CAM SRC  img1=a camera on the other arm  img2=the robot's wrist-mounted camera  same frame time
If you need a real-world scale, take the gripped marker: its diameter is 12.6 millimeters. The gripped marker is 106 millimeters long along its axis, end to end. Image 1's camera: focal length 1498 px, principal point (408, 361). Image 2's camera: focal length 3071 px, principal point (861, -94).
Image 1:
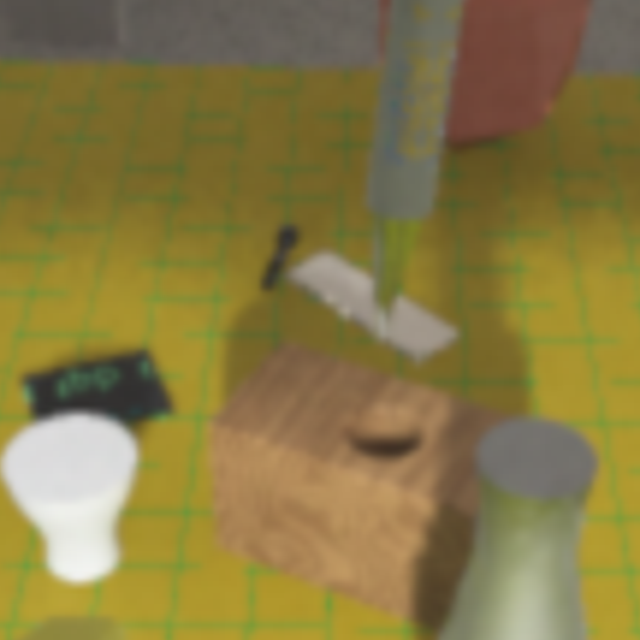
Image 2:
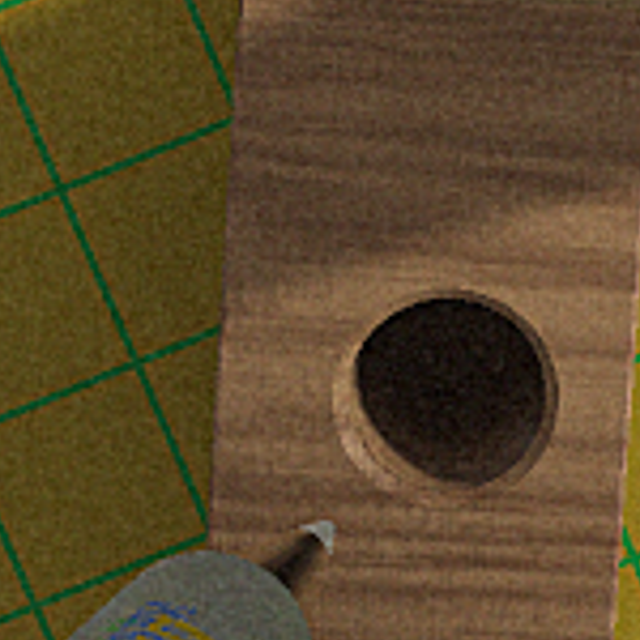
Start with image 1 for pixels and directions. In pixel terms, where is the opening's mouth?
(385, 431)

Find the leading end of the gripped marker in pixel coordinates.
(380, 339)

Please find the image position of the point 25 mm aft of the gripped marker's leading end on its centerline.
(395, 227)

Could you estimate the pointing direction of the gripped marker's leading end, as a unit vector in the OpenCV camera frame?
[-0.13, 0.84, 0.53]

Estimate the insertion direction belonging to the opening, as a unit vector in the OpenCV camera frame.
[-0.03, 0.78, 0.63]

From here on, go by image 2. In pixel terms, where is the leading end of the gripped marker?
(326, 529)

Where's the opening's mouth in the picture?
(446, 398)

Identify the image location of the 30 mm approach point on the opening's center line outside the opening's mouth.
(419, 517)

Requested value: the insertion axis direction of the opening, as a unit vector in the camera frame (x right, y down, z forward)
[-0.08, -0.10, 0.99]

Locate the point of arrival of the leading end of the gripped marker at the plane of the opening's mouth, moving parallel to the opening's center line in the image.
(348, 460)

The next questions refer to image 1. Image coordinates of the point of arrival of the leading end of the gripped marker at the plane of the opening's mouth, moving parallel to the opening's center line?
(378, 404)

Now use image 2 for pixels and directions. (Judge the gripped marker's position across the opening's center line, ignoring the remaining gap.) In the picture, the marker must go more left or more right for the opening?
More right

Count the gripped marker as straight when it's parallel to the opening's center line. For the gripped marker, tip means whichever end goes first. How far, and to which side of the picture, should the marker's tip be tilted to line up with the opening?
8° to the left

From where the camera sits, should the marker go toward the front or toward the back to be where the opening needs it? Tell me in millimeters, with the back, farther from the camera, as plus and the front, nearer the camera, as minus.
-6.3 mm

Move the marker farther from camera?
No
